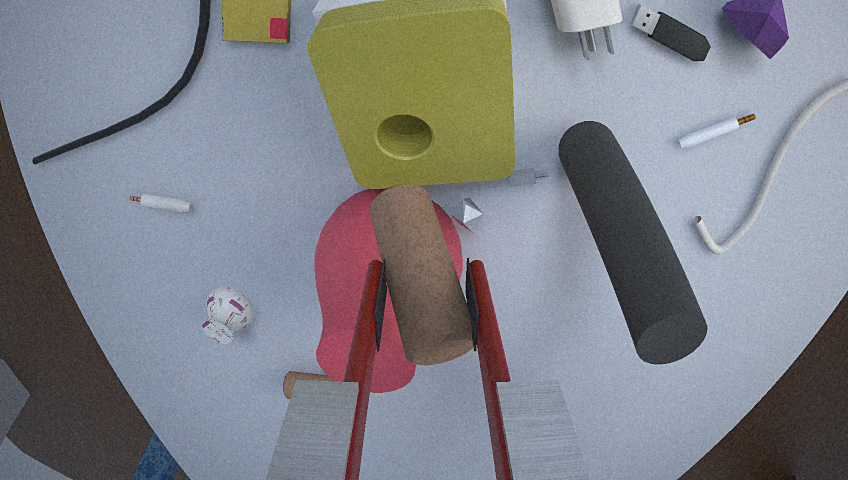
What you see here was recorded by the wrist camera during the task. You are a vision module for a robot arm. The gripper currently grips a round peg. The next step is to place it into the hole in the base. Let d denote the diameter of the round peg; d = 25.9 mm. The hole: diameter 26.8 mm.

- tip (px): (399, 202)
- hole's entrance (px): (404, 138)
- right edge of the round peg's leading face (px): (424, 198)
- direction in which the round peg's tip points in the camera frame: [-0.25, -0.81, 0.53]
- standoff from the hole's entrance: 41.9 mm
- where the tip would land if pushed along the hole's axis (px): (406, 136)
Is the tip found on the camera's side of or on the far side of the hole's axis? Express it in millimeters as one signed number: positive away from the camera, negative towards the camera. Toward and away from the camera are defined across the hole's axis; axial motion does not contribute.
-0.9
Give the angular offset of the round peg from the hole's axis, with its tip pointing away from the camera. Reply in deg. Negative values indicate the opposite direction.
-1
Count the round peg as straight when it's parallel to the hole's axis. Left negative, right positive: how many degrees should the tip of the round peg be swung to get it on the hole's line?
18°
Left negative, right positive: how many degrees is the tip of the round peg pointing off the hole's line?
-18°
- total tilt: 18 degrees
